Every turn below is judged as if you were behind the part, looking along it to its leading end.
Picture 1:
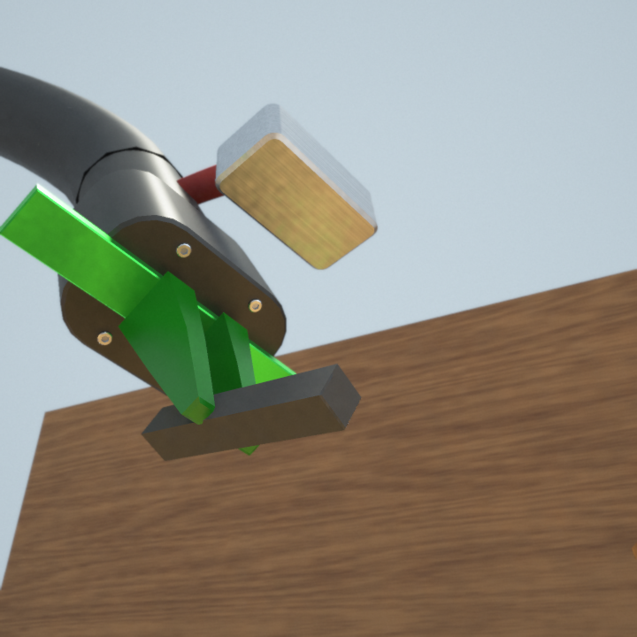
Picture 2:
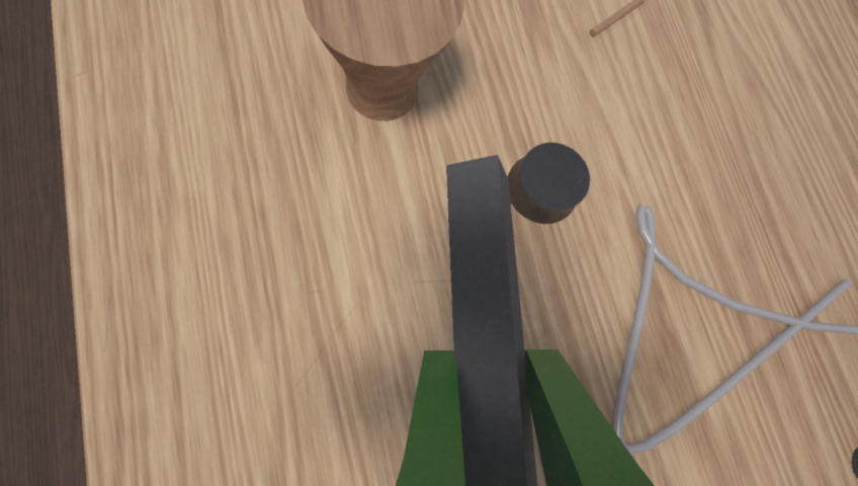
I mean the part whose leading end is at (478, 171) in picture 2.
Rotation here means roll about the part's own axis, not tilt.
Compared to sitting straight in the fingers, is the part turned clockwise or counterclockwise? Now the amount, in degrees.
18° counterclockwise
